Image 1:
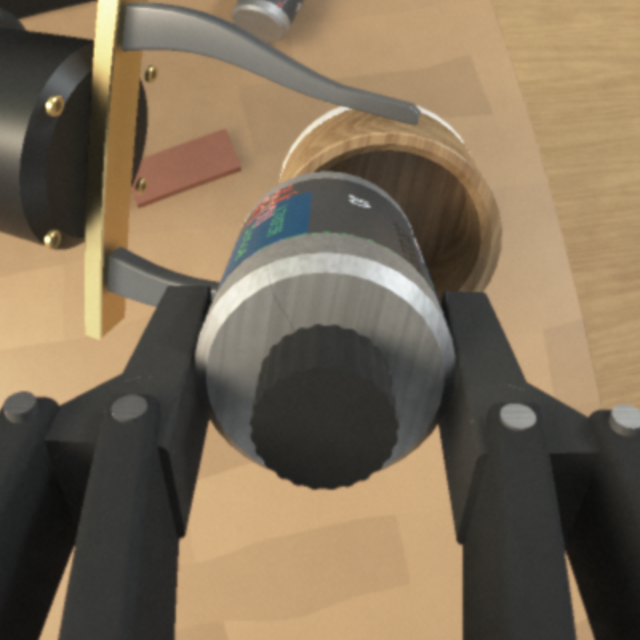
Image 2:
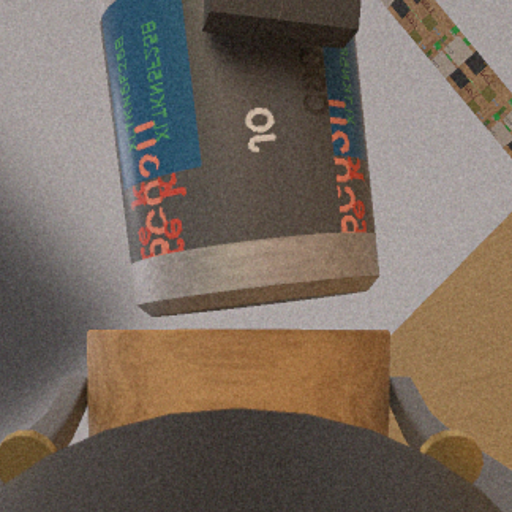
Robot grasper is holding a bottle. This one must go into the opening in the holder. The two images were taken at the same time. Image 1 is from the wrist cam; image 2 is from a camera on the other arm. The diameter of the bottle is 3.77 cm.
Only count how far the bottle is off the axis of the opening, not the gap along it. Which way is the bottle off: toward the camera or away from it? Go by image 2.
Toward the camera, 12.6 mm.
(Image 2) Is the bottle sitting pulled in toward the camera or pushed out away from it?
Pulled in toward the camera, 12.6 mm.
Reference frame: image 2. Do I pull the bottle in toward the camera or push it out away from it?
Push it out away from the camera, 12.6 mm.
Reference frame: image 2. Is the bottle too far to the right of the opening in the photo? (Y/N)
Y
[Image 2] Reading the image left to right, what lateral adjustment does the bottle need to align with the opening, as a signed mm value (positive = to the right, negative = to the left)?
-3.3 mm
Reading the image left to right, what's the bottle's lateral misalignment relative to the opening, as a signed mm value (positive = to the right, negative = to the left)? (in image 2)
+3.3 mm
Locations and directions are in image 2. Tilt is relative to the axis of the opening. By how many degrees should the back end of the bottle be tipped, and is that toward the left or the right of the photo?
7°, toward the right.
